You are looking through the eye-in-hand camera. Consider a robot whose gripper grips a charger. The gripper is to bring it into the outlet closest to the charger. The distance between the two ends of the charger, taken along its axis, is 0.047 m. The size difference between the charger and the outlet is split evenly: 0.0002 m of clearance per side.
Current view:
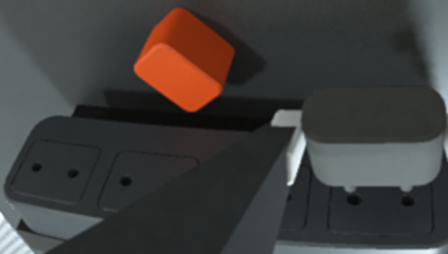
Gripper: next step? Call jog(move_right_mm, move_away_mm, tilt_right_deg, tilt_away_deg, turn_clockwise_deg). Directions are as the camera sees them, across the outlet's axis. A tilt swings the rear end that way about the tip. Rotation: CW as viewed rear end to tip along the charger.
jog(1.1, 1.3, 2, 9, 1)
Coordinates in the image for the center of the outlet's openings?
(381, 199)
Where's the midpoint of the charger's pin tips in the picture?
(378, 186)
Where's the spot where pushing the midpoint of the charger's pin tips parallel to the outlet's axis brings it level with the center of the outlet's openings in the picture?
(377, 202)
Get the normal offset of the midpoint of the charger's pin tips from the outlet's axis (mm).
1.7
